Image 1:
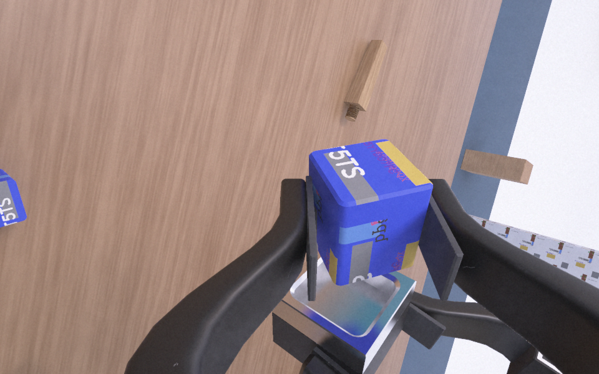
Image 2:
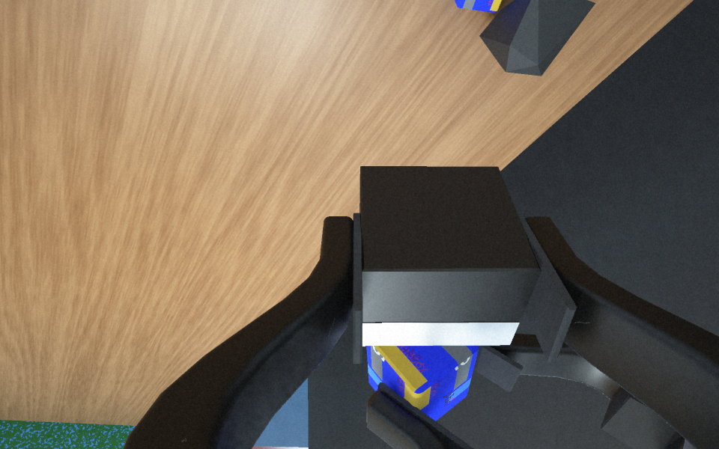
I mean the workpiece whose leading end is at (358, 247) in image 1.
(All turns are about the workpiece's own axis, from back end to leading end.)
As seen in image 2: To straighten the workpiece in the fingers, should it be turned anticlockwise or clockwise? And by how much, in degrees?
Anticlockwise, 17°

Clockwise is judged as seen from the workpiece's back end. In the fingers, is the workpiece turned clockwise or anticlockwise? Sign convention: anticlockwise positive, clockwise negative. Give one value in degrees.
17
